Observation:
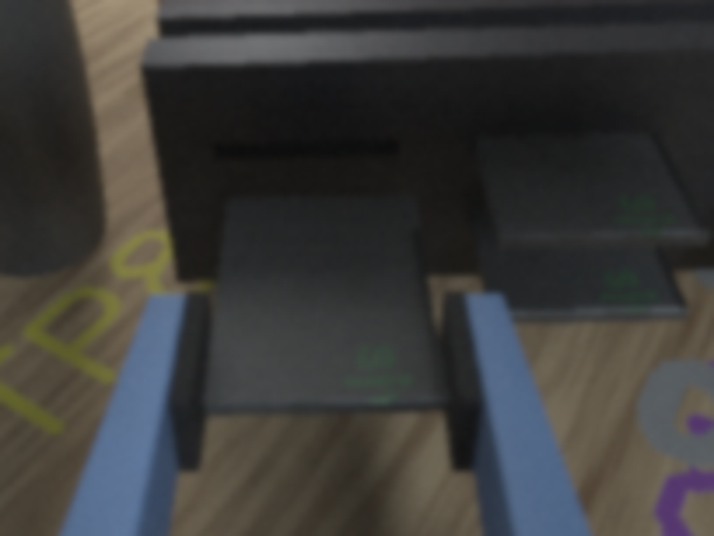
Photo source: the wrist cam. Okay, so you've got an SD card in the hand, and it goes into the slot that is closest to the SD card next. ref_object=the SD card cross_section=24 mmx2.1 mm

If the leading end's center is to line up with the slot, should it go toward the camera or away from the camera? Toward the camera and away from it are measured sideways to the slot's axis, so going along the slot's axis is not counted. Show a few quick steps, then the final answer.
Leading end at (321, 201), slot at (306, 149)
Gap along the axis ≈ 6.5 mm
Pushed straight in, it lands at (321, 170)
Its miss has a component of 20.6 px away from the camera
Scale that way ≈ 6.0 px/mm
Offset = 20.6 / 6.0 = 3.4 mm
So: toward

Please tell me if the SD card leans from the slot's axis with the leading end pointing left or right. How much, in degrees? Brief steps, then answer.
Leading end at (321, 201)
30 mm back along its center line: (326, 392)
If it were straight, that would be at (320, 392)
The difference has a component of 6.4 px right
At about 9.94 px/mm, that's 6.4 / 9.94 = 0.6 mm
Its back end leans asin(0.6 / 30) = 1° that way, so its leading end points left
So: 1° left

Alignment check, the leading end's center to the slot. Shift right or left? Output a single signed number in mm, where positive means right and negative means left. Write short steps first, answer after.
Leading end at (321, 201), slot at (306, 149)
Gap along the axis ≈ 6.5 mm
Pushed straight in, it lands at (321, 170)
Its miss has a component of 15.5 px right
Scale that way ≈ 7.48 px/mm
Offset = 15.5 / 7.48 = 2.1 mm
So: -2.1
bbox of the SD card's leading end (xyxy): [227, 194, 414, 209]
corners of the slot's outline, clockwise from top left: (213, 144), (399, 139), (398, 155), (215, 160)
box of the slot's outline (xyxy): [213, 139, 399, 160]
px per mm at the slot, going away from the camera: 6.1
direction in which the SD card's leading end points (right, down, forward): [-0.02, -0.55, 0.84]
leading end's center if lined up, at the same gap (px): (305, 180)
